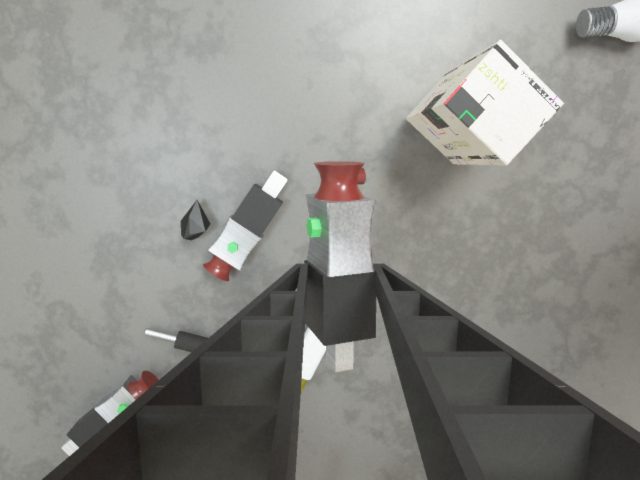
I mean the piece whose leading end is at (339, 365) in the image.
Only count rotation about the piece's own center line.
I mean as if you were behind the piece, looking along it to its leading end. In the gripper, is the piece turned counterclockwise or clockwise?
Counterclockwise

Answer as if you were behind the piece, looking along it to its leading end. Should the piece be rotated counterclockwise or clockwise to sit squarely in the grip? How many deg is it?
19° clockwise
